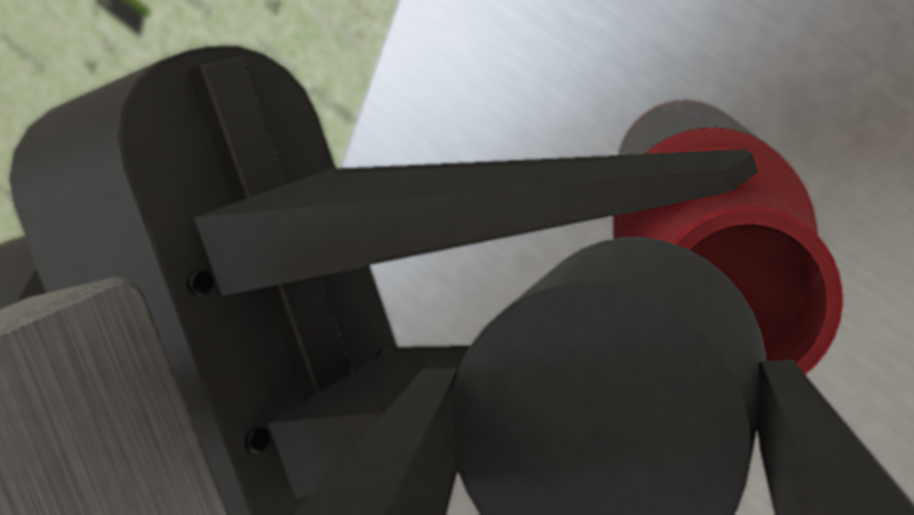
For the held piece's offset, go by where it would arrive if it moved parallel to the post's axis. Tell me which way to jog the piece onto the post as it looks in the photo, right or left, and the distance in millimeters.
Right, 15.6 millimeters
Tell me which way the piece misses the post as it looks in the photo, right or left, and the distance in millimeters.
Left, 15.6 millimeters
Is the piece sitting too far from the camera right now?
Yes
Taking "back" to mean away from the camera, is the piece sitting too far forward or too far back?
too far back
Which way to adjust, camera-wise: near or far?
Near.
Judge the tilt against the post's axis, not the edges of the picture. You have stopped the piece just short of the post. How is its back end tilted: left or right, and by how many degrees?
Left, 13°
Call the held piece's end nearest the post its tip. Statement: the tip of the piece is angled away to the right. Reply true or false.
true
